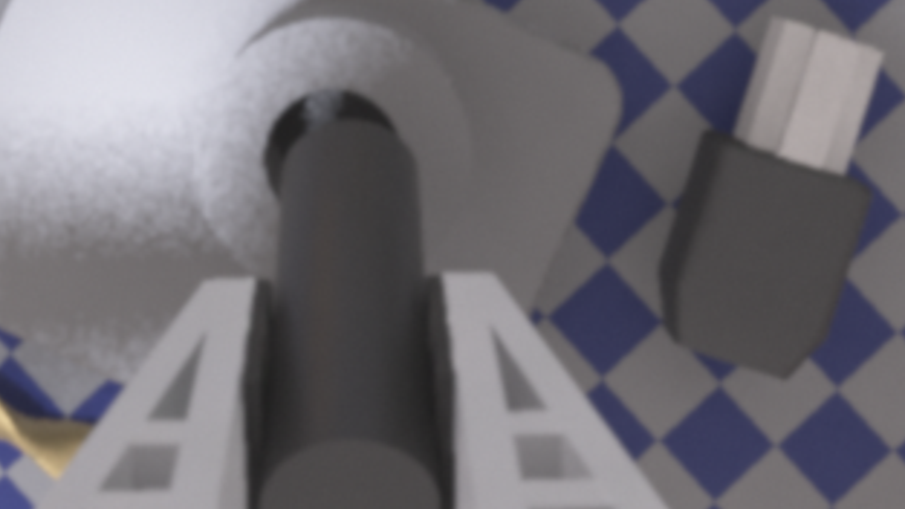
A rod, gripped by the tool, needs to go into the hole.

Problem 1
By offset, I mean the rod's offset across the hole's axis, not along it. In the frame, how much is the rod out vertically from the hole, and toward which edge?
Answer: 1 mm, toward the bottom edge
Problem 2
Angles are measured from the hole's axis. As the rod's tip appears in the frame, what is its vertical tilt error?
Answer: Tip tilted up
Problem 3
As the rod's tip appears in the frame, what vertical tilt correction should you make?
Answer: Tip tilted down
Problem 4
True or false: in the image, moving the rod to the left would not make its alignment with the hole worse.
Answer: True
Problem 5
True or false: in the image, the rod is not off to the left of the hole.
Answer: True
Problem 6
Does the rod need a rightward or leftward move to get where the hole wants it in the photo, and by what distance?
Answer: Leftward, 2 mm
